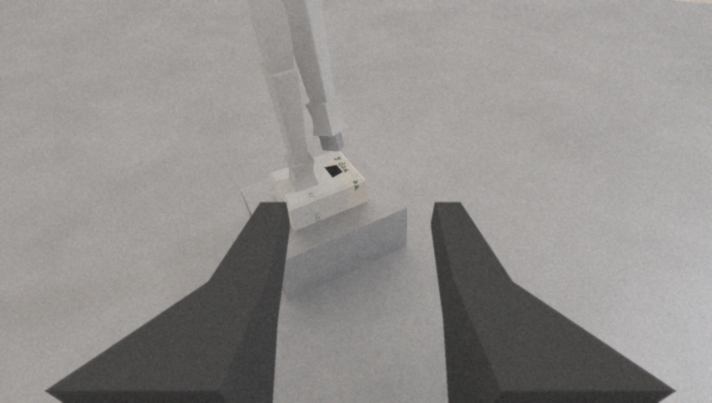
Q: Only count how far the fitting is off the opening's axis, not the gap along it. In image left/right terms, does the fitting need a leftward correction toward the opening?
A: Yes

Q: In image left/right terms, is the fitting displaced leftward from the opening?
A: No

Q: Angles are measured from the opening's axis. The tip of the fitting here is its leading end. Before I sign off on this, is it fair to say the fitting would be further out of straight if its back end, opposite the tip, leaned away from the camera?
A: Yes

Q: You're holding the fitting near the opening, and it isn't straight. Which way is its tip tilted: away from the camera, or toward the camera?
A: toward

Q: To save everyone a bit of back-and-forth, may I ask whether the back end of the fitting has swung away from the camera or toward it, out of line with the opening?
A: Away

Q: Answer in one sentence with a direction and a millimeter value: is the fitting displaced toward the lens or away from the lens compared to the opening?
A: It is displaced 3.4 mm toward the lens.

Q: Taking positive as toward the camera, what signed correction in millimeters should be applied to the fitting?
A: -3.4 mm

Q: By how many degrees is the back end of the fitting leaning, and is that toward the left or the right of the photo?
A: 6°, toward the left.

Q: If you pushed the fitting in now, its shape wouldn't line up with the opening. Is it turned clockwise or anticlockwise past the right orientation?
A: It's turned anticlockwise past it.

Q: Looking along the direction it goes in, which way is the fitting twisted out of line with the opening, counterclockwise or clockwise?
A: It's twisted 30° counterclockwise out of line.
